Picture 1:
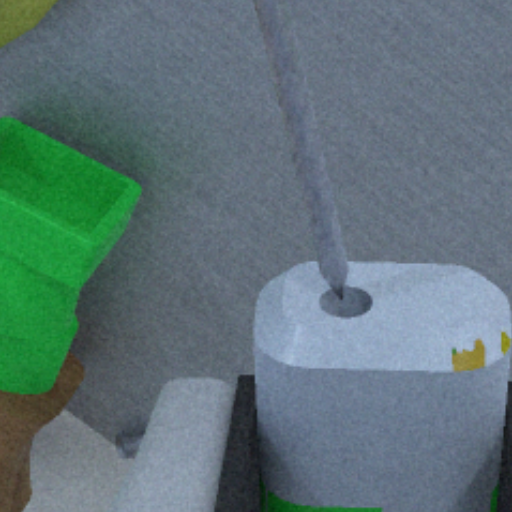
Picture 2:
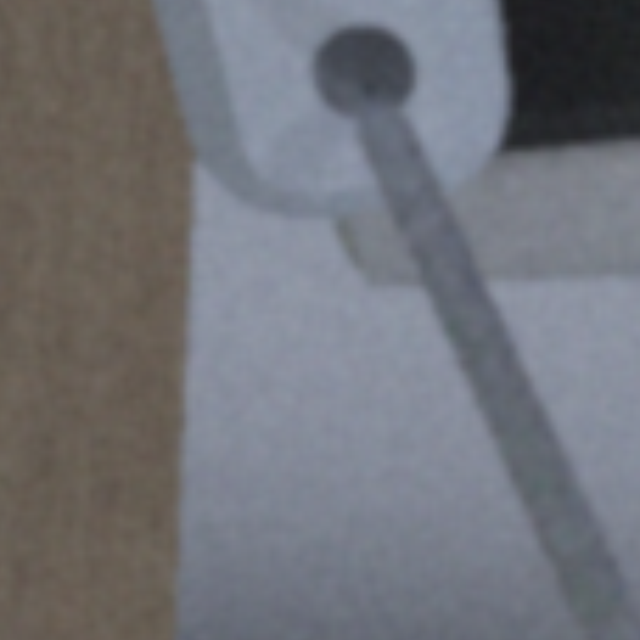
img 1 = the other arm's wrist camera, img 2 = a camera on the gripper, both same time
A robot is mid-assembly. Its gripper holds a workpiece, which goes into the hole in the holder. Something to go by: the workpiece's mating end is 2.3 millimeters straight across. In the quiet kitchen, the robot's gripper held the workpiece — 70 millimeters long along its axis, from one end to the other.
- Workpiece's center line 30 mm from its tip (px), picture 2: [558, 509]
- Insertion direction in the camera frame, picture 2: [-0.13, -0.60, 0.79]

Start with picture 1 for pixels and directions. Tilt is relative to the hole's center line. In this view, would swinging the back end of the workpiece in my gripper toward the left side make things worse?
Yes

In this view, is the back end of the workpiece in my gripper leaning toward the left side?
Yes
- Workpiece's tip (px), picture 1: [341, 298]
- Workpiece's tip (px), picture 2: [362, 83]
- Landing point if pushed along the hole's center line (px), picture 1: [341, 300]
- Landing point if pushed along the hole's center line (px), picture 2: [362, 81]
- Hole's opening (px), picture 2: [364, 72]
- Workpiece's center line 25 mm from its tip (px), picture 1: [282, 49]
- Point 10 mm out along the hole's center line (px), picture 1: [346, 195]

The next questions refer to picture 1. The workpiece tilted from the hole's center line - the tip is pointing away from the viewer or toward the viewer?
Away

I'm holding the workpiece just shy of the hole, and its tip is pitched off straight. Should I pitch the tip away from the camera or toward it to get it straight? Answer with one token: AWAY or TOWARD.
TOWARD
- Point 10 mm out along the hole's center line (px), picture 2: [369, 180]
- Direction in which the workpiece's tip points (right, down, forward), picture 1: [0.14, 0.60, 0.79]
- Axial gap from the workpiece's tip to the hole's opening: 0.2 mm
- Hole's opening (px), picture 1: [345, 301]

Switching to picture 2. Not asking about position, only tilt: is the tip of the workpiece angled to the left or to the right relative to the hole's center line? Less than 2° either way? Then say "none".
Left

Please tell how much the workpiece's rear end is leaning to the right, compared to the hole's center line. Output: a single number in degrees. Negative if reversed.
13
